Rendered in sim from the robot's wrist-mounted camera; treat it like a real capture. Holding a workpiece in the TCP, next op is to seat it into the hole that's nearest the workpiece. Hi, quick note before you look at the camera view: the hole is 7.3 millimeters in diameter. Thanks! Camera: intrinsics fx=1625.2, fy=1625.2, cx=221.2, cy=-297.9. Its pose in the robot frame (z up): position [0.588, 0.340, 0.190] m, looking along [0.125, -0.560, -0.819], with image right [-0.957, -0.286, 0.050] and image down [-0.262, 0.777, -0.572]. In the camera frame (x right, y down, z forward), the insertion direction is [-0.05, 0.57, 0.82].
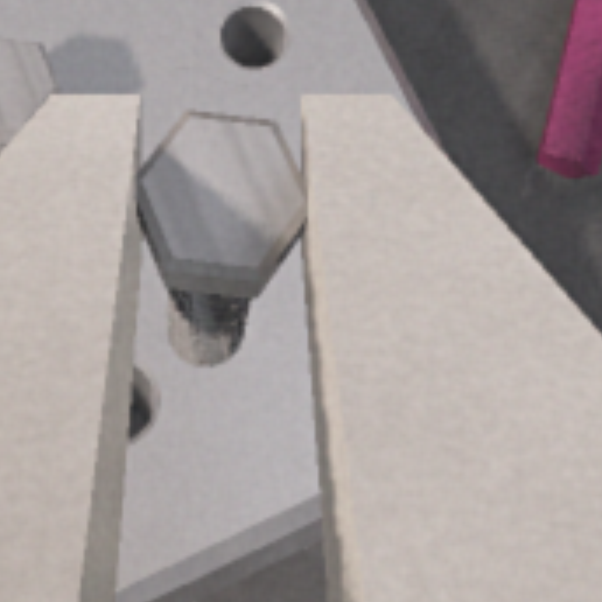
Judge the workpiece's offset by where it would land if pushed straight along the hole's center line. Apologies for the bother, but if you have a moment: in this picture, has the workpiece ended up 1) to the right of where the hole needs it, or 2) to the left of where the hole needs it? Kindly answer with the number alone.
1
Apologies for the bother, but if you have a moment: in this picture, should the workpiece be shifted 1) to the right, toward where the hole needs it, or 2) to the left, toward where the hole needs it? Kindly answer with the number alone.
2
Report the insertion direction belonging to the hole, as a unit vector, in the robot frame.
[0.00, 0.00, -1.00]
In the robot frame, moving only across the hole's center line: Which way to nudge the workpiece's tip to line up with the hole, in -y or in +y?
-y
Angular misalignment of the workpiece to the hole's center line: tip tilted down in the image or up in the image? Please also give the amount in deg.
up, 1.3°
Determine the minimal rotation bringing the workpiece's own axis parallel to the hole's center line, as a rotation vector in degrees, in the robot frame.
[1, 0, 0]
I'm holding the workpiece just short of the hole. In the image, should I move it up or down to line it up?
up
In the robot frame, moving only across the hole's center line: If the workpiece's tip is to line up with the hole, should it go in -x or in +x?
+x
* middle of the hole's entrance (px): [116, 400]
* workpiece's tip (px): [205, 327]
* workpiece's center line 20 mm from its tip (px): [214, 255]
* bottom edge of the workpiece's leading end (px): [205, 368]
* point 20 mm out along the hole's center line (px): [116, 349]
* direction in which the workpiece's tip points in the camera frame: [-0.04, 0.55, 0.83]
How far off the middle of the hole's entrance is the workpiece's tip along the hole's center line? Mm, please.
Hard to tell when looking along the axis: about 32 to 50 mm. A look from the side would help.
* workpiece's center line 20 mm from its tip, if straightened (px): [218, 247]
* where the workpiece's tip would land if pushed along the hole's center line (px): [187, 438]
